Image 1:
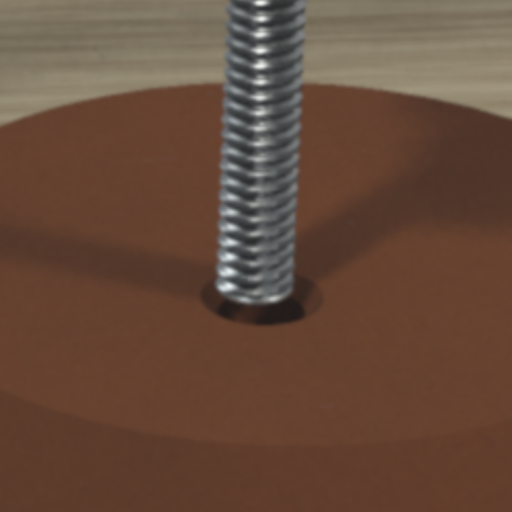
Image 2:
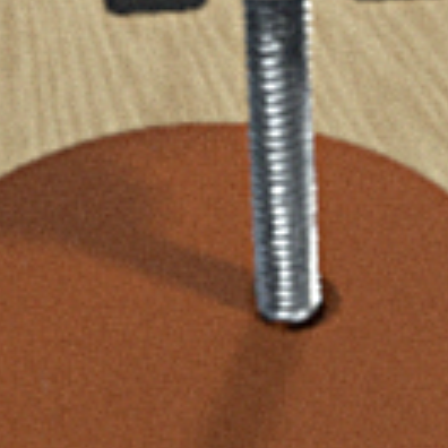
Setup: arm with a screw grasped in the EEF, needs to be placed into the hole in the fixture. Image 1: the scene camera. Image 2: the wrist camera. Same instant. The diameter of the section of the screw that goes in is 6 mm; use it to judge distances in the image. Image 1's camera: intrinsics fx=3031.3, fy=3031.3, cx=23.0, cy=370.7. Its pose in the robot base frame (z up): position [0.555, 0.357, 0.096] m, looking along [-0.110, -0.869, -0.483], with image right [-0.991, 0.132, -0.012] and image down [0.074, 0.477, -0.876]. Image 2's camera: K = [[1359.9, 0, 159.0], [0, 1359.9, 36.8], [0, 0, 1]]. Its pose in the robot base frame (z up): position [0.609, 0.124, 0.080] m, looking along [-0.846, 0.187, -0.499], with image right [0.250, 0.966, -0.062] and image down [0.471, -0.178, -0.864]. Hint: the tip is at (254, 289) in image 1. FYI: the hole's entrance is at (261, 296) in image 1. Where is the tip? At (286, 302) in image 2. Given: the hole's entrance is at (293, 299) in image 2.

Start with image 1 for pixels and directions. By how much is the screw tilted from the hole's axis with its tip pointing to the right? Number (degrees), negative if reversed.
-0.7
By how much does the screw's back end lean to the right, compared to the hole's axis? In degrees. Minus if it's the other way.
0.7
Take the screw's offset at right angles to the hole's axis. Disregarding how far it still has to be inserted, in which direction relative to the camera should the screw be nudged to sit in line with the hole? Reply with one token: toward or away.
toward
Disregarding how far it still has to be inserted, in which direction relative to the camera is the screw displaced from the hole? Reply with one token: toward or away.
away
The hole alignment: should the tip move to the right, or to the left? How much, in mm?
1 mm right
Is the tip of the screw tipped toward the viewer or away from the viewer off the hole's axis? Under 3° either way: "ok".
ok
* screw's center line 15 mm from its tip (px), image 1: (261, 108)
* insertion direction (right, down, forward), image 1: [0.01, 0.88, 0.48]
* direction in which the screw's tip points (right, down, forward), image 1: [0.00, 0.88, 0.47]
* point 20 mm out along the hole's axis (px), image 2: (290, 131)
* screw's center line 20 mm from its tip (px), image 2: (280, 132)
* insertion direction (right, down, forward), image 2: [0.06, 0.86, 0.50]
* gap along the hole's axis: 0 mm
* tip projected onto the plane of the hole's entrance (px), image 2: (286, 304)
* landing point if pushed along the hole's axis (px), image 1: (254, 292)
